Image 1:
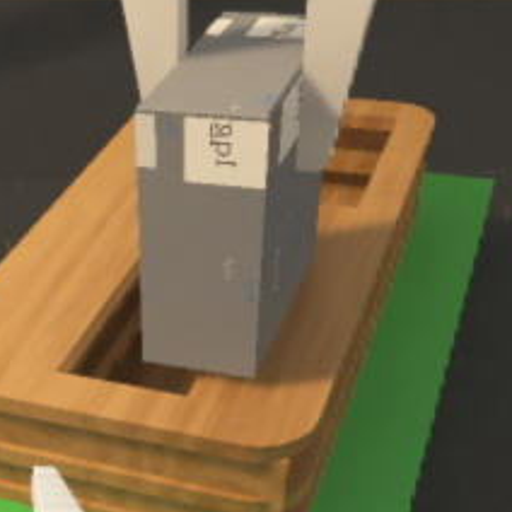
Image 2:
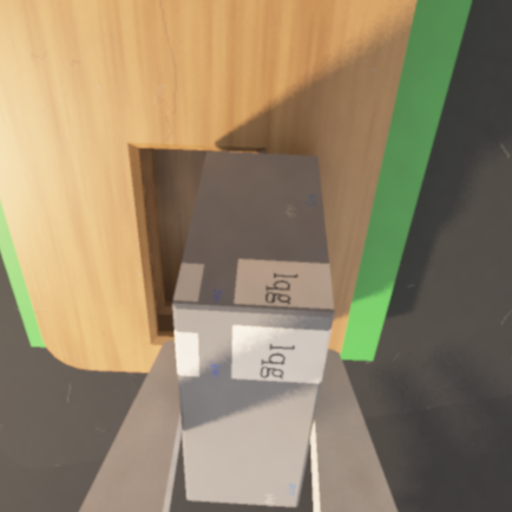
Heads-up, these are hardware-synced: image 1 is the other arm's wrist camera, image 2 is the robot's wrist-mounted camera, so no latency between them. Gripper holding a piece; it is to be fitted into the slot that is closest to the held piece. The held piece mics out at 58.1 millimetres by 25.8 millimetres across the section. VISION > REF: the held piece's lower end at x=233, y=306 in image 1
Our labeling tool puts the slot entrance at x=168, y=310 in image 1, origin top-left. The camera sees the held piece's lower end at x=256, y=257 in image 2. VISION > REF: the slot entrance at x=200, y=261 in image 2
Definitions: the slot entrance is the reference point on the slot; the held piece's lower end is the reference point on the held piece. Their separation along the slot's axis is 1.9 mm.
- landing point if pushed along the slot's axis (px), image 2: x=256, y=253
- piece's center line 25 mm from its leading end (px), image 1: x=237, y=208
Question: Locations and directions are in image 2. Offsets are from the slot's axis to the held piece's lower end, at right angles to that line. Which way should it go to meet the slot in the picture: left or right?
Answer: Left
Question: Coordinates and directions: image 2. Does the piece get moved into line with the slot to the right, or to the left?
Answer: left
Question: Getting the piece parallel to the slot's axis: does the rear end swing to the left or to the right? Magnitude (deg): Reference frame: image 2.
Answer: 1 degree right
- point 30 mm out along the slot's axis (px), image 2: x=189, y=334
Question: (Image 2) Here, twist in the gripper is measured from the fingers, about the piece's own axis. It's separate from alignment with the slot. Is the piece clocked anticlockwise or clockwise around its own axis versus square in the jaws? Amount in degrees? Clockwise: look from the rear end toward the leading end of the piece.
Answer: 0 degrees
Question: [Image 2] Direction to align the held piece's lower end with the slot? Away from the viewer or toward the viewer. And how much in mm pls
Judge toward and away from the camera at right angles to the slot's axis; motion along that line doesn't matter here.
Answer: 4 mm away
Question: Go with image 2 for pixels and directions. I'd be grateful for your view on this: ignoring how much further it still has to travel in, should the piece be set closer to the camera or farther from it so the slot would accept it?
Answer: farther
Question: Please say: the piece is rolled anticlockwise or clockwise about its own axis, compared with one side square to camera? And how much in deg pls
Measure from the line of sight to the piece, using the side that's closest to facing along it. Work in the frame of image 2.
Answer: 0 degrees
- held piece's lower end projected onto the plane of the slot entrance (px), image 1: x=233, y=313
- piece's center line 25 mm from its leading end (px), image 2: x=252, y=317
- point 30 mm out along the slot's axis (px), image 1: x=170, y=194
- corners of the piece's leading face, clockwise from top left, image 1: x=218, y=246, x=311, y=257, x=252, y=378, x=146, y=361
